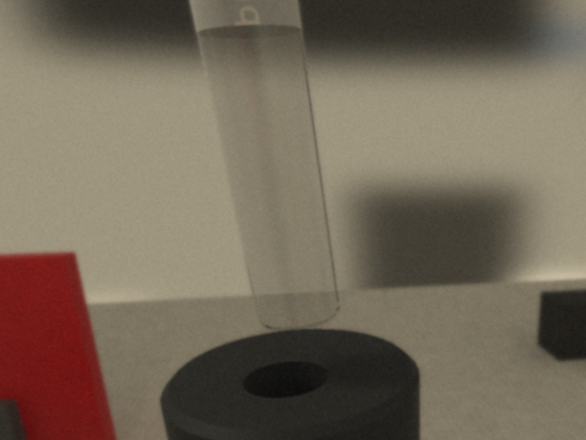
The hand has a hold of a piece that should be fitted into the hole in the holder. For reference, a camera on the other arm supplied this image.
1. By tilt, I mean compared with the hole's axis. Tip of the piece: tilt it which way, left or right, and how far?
4° to the left
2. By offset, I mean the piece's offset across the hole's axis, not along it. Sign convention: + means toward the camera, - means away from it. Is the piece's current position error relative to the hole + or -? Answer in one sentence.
The error is -.
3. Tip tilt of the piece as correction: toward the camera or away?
As correction, the tip should be tilted 2° toward the camera.
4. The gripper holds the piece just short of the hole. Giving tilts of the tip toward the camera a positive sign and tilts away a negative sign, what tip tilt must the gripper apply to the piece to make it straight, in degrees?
+2°
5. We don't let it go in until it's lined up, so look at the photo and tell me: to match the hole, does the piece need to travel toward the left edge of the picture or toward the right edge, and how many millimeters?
Toward the left edge, 3 mm
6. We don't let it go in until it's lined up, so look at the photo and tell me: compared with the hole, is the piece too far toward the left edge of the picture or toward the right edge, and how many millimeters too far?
Toward the right edge, 3 mm
